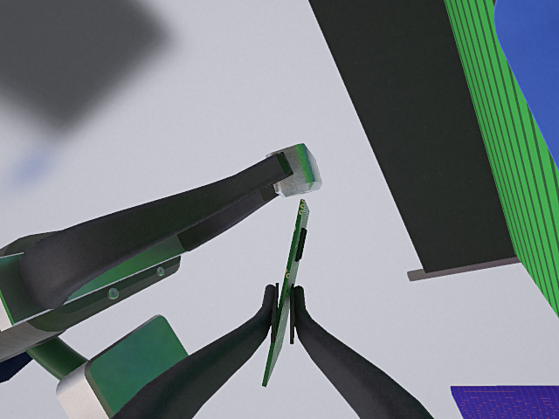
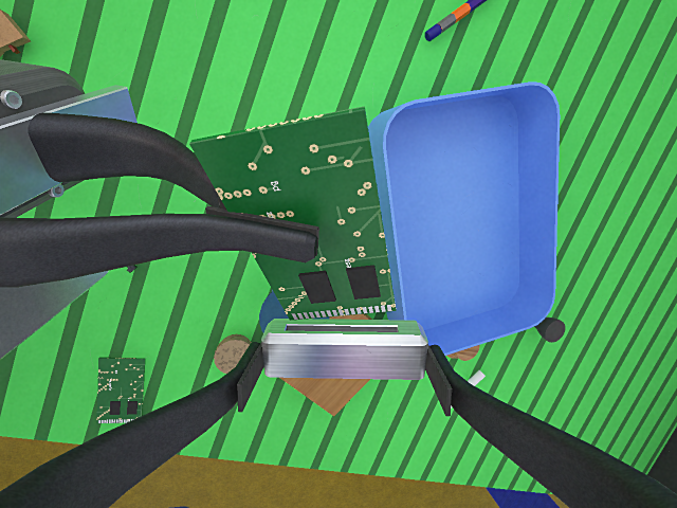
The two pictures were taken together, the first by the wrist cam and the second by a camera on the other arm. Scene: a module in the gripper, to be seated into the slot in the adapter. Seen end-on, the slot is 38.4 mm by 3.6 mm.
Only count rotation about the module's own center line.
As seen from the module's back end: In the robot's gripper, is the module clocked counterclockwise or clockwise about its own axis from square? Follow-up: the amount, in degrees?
Counterclockwise, 8°
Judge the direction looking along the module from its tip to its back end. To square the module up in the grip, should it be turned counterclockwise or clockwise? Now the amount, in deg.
Counterclockwise, 8°
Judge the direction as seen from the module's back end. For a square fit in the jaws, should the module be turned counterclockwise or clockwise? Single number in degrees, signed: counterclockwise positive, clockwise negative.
-8
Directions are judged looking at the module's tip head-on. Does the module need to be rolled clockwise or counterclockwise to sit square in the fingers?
Counterclockwise
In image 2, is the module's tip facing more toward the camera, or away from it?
Away
